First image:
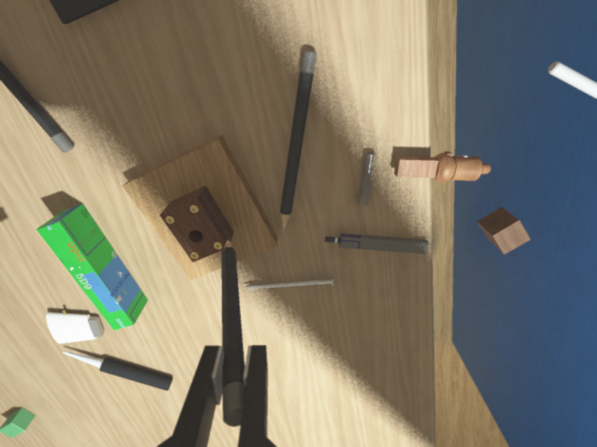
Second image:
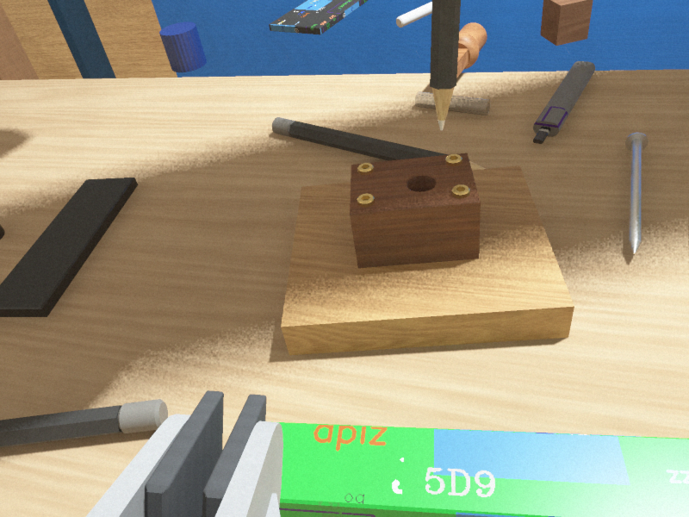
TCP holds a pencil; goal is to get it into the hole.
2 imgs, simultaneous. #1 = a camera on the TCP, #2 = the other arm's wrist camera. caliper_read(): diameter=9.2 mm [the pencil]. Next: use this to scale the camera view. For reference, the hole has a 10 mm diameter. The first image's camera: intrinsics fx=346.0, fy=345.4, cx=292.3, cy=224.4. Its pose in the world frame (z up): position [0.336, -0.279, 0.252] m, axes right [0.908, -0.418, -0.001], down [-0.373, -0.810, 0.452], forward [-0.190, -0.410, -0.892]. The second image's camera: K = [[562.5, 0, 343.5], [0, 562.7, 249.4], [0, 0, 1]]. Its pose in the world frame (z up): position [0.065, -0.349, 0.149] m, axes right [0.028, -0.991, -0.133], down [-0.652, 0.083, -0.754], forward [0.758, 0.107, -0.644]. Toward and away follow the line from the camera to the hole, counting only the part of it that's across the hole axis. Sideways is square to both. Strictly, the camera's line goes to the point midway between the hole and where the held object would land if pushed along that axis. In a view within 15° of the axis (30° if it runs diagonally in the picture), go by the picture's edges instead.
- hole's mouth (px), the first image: (195, 236)
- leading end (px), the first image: (228, 240)
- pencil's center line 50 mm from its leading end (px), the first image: (229, 283)
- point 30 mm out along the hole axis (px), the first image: (183, 259)
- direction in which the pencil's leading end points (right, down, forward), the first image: [-0.19, -0.44, 0.88]
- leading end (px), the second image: (441, 130)
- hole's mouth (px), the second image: (421, 182)
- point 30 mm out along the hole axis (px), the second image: (417, 101)
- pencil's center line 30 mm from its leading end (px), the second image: (444, 43)
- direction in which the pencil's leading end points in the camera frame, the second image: [0.05, 0.86, 0.51]
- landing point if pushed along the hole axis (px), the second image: (441, 146)
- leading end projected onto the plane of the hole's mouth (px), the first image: (229, 235)

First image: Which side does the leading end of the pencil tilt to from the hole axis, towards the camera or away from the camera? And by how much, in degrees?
away, 5°

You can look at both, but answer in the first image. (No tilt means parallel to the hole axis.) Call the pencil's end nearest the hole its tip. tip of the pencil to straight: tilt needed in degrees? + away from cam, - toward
-5°

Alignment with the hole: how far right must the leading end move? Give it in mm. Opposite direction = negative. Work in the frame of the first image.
-21.0

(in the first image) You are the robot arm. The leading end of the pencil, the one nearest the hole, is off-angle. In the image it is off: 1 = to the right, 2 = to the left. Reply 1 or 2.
2

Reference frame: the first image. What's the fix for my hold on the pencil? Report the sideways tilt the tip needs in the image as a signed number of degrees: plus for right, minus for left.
10°

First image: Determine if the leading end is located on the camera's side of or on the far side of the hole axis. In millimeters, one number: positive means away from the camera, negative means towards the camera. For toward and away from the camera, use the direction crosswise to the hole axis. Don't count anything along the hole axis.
-11.1

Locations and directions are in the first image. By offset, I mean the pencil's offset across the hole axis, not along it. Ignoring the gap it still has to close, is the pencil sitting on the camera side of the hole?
Yes

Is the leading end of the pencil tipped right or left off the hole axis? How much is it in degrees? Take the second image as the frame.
left, 4°

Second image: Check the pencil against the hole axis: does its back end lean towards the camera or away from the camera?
away

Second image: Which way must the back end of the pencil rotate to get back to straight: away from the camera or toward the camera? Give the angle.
Toward the camera, 10°
